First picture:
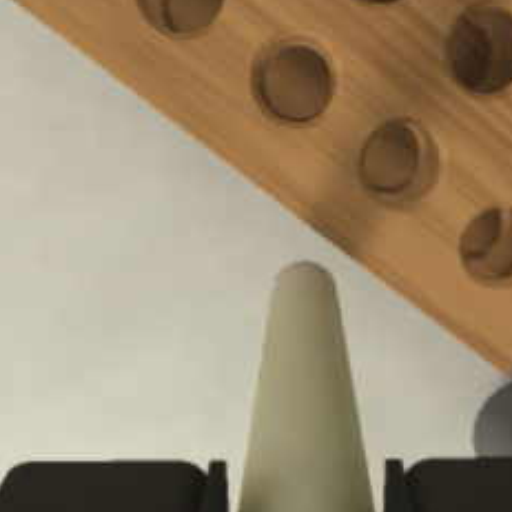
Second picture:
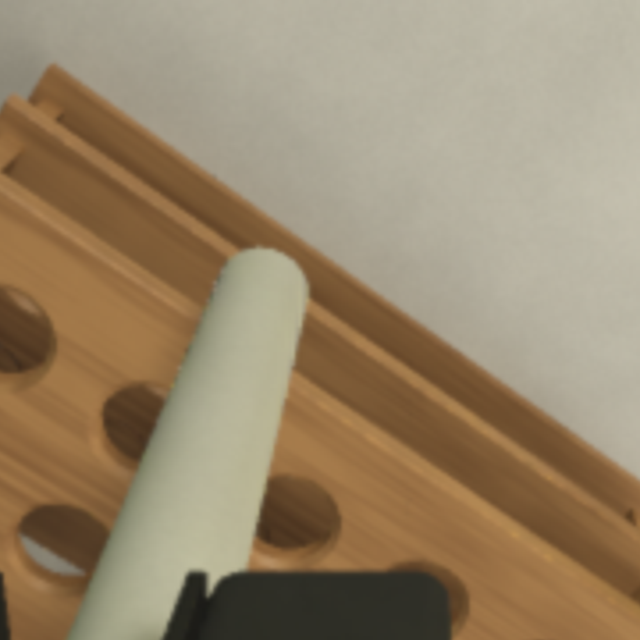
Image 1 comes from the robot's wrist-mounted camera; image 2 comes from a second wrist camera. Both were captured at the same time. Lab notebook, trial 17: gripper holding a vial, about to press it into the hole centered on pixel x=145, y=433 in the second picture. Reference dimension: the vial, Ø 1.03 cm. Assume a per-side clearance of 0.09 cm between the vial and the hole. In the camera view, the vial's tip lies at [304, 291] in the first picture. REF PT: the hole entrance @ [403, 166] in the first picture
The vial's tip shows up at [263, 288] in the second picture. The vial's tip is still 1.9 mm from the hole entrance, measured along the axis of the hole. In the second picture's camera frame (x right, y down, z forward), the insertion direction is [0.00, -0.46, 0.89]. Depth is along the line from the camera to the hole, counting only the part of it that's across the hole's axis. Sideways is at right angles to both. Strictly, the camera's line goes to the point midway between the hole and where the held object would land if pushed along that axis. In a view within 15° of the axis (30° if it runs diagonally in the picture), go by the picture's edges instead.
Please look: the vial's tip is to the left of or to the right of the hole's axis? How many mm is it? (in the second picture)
6.6 mm right

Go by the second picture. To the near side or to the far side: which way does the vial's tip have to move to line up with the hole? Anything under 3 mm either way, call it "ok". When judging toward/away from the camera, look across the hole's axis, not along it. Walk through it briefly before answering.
Tip at [263, 288], hole at [145, 433]
Gap along the axis ≈ 1.9 mm
Pushed straight in, it lands at [264, 283]
Its miss has a component of 183.1 px to the near side
Scale that way ≈ 7.77 px/mm
Offset = 183.1 / 7.77 = 23.6 mm
Answer: Far side
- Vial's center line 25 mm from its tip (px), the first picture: [304, 334]
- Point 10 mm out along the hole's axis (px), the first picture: [411, 171]
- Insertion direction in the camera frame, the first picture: [-0.01, -0.36, 0.93]
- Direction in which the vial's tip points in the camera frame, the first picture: [-0.01, -0.36, 0.93]
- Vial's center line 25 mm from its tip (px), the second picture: [234, 377]
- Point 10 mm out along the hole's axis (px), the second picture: [129, 472]
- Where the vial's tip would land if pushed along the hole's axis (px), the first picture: [304, 289]
